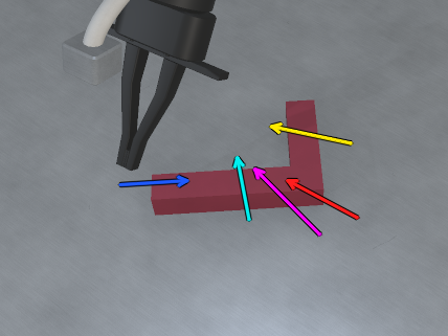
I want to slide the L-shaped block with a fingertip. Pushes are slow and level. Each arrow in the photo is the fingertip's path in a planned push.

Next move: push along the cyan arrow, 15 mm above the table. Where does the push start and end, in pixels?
From [249, 219] to [237, 157]

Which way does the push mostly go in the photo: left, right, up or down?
up

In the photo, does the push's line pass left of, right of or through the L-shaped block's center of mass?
Left of it

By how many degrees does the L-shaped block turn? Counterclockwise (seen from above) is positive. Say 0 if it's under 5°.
-31
